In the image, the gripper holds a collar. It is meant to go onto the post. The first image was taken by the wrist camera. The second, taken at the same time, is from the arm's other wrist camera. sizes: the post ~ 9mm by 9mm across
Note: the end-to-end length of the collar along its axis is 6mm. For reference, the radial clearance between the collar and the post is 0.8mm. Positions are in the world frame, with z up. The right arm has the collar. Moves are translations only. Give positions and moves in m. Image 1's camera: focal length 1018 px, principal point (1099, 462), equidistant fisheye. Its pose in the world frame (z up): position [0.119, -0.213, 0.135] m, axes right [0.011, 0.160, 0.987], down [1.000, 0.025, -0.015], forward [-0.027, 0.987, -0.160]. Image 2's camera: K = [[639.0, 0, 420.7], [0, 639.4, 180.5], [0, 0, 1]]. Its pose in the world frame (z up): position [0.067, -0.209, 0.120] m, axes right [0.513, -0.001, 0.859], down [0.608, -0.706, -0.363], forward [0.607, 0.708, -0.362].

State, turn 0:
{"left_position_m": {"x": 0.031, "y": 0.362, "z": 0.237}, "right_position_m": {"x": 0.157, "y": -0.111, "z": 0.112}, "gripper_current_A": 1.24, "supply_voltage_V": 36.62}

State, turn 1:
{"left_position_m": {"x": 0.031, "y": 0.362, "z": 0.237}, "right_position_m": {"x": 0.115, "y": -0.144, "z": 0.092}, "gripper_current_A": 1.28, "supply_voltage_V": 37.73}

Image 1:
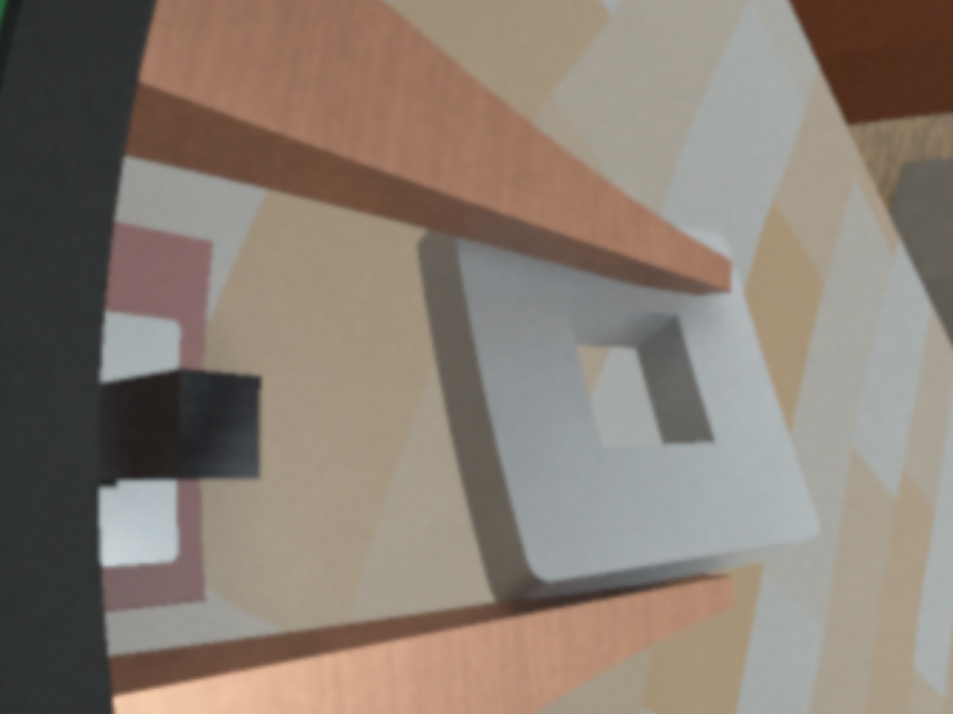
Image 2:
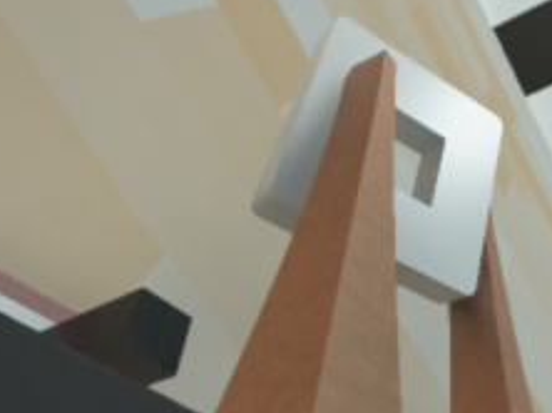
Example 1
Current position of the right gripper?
{"x": 0.115, "y": -0.144, "z": 0.092}
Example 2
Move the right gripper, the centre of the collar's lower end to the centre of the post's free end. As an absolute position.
{"x": 0.116, "y": -0.156, "z": 0.057}
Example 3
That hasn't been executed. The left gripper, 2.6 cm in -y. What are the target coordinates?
{"x": 0.031, "y": 0.336, "z": 0.237}
